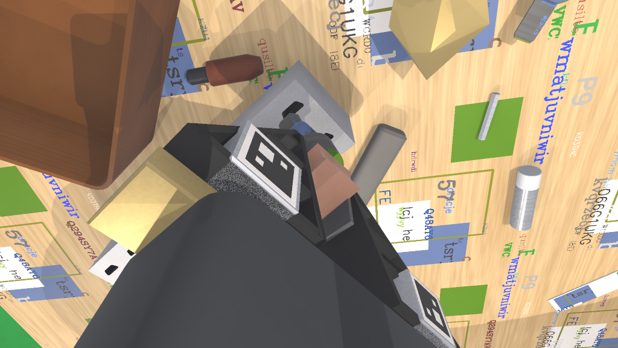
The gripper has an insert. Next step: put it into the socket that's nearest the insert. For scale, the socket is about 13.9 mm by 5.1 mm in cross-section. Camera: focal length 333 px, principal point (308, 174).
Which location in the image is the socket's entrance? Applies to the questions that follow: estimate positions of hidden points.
(291, 110)
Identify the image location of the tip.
(286, 119)
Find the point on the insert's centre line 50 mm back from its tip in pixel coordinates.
(312, 175)
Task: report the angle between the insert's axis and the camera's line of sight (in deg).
28°
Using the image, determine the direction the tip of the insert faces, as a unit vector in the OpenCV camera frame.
[-0.25, -0.56, 0.79]
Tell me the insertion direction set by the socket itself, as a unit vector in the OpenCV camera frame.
[0.02, -0.53, 0.85]
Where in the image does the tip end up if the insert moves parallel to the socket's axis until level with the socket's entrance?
(288, 110)
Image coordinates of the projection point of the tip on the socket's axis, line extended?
(290, 118)
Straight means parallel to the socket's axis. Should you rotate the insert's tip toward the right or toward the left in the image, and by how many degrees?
Toward the right, 16°
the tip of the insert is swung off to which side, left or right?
left
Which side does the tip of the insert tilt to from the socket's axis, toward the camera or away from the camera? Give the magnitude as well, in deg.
0°
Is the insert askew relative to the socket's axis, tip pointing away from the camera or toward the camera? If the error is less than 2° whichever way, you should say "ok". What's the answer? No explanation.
ok
